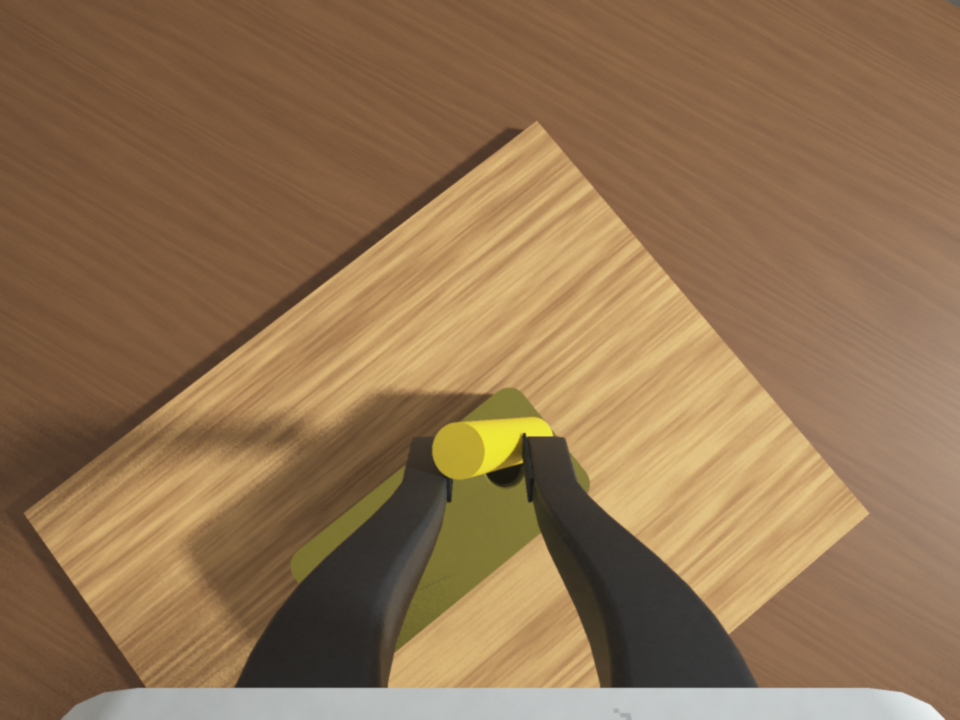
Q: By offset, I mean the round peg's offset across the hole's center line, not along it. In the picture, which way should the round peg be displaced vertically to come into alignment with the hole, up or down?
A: Down

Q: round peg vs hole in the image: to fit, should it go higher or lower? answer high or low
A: low

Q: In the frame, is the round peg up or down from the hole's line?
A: It's up from the line in the frame.

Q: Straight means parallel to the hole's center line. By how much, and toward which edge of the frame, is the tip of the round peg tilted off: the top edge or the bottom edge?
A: 3° toward the top edge

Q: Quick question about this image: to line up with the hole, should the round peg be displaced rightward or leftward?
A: It should be displaced leftward.

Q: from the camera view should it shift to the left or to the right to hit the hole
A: to the left

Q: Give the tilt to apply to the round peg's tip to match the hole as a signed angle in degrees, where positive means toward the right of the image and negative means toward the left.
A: -21°

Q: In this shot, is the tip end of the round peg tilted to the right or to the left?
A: It's tilted to the right.

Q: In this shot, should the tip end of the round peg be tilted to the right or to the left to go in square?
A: It should be tilted to the left.
